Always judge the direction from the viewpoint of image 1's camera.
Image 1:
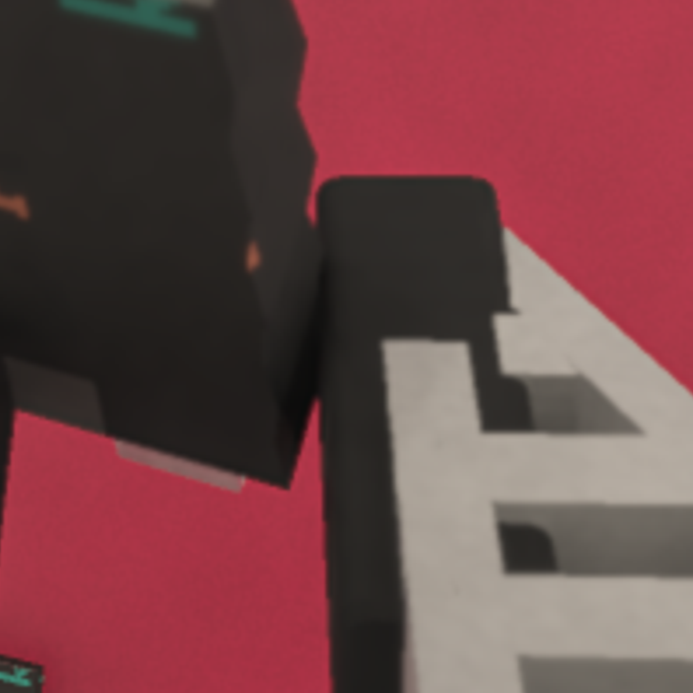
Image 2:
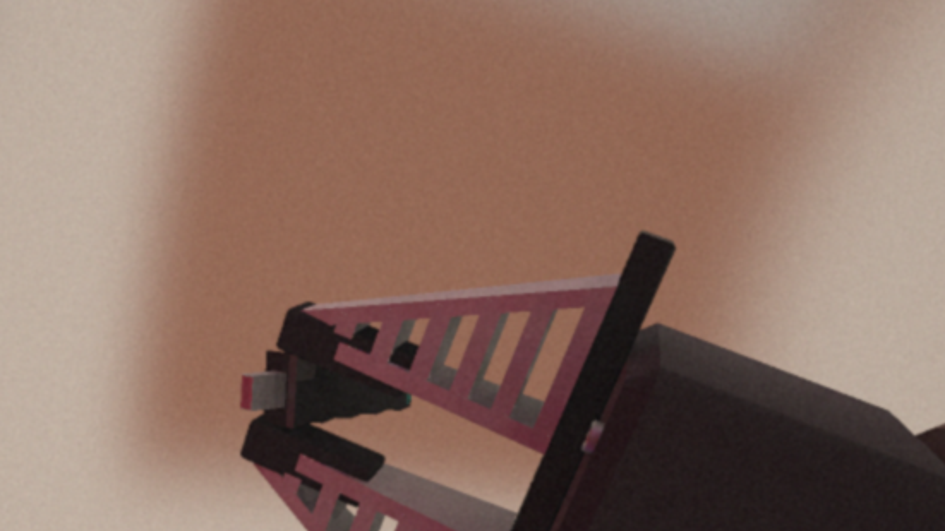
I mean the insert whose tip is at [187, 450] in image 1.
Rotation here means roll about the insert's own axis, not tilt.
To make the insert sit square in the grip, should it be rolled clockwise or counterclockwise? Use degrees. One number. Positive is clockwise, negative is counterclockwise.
-17
